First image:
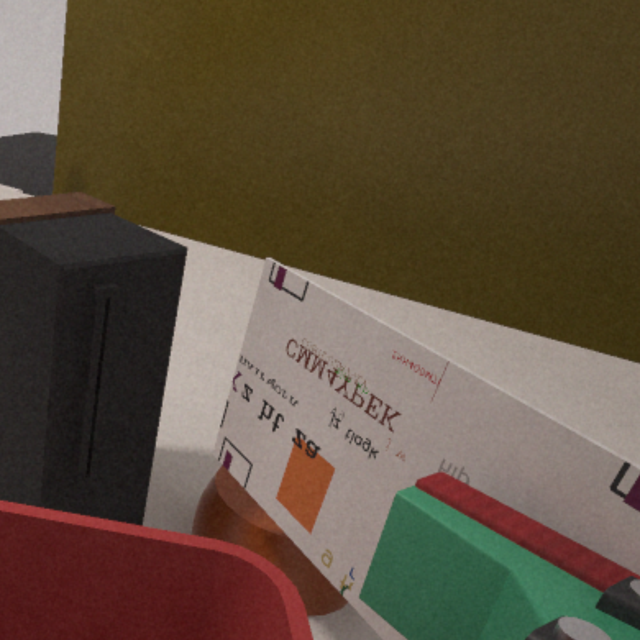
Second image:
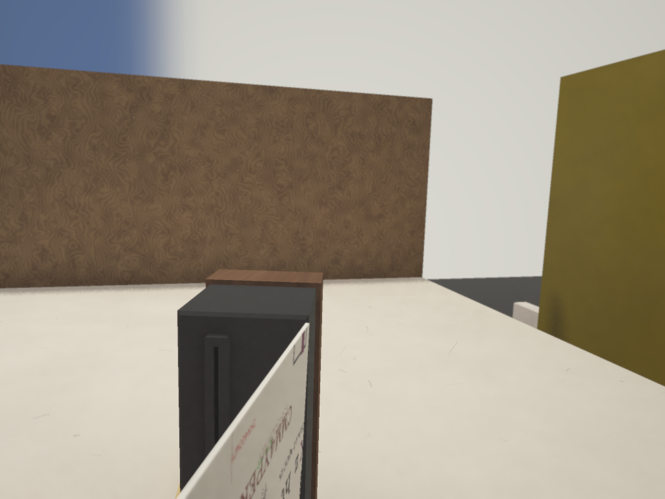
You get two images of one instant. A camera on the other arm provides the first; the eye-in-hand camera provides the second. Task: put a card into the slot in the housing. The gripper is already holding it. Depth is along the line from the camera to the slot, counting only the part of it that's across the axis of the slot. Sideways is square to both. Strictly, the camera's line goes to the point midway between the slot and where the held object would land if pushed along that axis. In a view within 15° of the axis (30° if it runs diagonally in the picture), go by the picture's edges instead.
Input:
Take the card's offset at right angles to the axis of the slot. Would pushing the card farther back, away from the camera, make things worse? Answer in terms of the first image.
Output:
Yes
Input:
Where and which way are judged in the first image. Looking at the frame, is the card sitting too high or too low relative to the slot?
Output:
Too high
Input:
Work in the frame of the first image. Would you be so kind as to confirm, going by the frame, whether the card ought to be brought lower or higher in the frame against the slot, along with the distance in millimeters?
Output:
Lower, 26.9 mm
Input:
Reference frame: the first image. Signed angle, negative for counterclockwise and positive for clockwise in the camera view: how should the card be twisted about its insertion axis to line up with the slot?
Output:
-2.0°
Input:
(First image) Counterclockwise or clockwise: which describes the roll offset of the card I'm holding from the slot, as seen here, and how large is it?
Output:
Clockwise, 2.0°.
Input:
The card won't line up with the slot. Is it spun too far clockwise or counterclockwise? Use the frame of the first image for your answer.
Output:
It's spun 2.0° too far clockwise.
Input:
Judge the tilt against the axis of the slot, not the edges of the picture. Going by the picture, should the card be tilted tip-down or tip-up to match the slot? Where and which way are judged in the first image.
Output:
tip-down
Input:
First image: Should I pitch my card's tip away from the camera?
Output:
No.
